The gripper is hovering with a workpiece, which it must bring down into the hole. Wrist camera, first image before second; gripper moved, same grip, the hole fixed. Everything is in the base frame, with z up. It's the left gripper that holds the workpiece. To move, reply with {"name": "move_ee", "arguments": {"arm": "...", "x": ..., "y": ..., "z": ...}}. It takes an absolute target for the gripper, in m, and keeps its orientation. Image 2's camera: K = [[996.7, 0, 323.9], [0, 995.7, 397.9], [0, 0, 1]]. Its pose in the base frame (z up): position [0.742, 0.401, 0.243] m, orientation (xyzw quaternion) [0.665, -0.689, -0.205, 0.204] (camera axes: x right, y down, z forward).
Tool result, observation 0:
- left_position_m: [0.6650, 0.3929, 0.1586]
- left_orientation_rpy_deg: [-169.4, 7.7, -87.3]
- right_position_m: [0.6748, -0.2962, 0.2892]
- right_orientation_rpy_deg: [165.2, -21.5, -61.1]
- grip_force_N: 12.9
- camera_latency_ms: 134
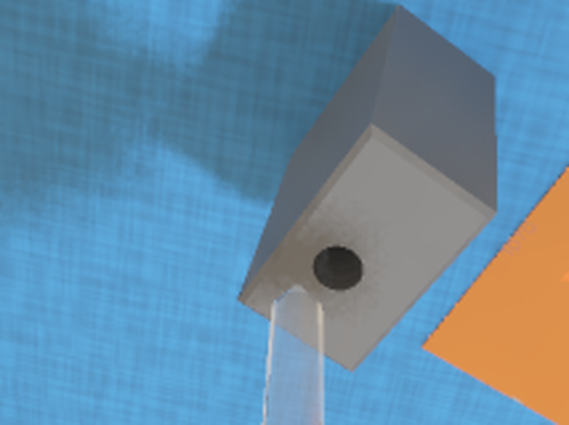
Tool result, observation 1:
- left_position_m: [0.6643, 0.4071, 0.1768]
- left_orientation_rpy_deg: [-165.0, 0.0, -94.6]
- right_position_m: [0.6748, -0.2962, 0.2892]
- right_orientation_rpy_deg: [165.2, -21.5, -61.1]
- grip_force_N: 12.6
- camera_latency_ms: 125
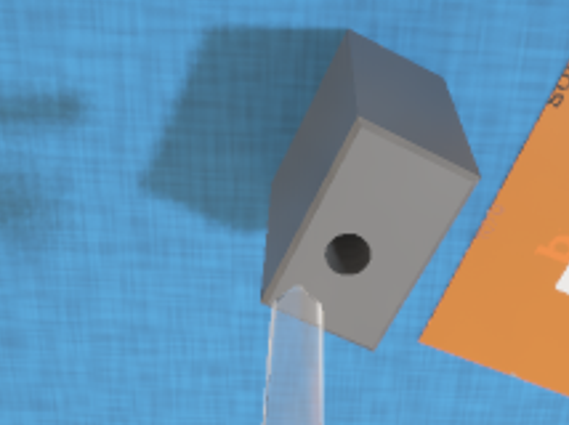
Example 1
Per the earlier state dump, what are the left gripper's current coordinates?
[0.6643, 0.4071, 0.1768]

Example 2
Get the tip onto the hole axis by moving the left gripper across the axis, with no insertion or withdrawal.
{"name": "move_ee", "arguments": {"arm": "left", "x": 0.6549, "y": 0.3983, "z": 0.1768}}

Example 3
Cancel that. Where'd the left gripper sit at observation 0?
[0.6650, 0.3929, 0.1586]

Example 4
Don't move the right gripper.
{"name": "move_ee", "arguments": {"arm": "right", "x": 0.6748, "y": -0.2962, "z": 0.2892}}

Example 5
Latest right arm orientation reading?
[165.2, -21.5, -61.1]
